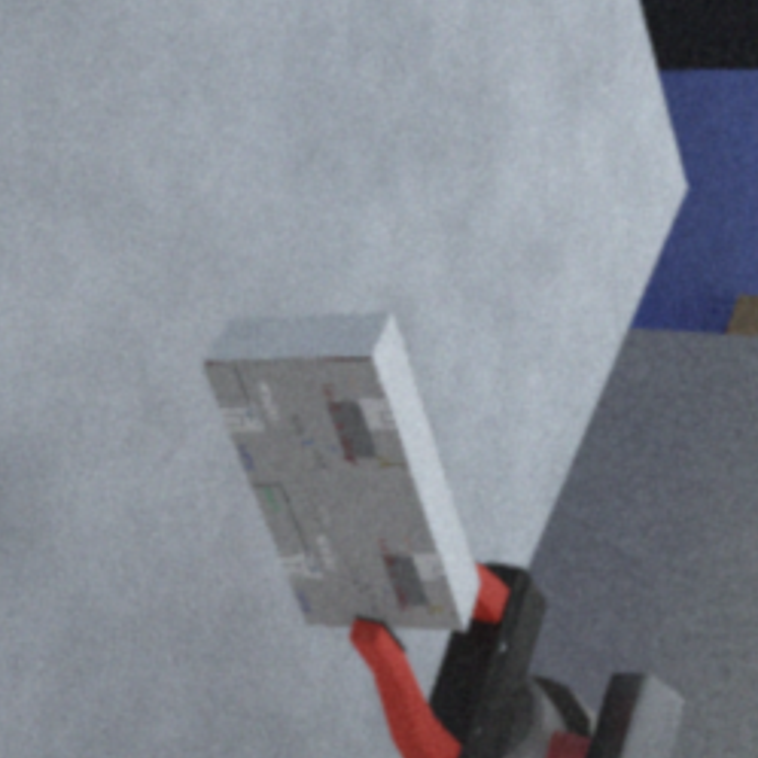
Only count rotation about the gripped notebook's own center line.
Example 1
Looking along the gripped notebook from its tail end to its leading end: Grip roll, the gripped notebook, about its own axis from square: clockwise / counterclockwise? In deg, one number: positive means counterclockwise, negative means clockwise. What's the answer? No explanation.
-10
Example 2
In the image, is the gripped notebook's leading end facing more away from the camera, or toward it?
Toward
